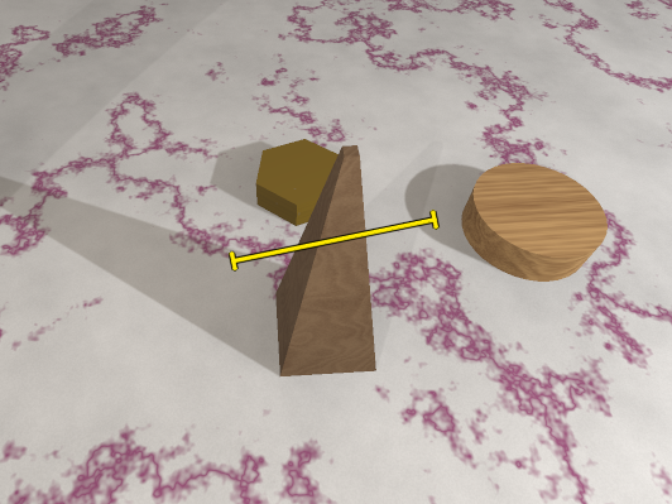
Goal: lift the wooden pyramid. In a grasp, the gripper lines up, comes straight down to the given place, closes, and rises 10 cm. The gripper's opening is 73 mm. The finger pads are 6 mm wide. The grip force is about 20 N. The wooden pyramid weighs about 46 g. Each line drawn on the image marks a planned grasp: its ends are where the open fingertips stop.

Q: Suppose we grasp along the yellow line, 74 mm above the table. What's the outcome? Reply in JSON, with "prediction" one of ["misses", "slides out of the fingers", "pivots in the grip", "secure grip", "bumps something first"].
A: {"prediction": "secure grip"}
